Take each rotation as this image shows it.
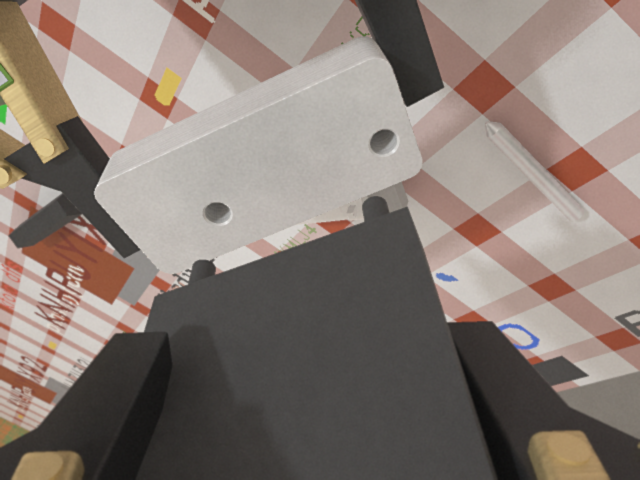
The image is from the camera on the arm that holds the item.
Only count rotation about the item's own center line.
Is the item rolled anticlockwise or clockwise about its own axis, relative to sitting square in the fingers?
anticlockwise
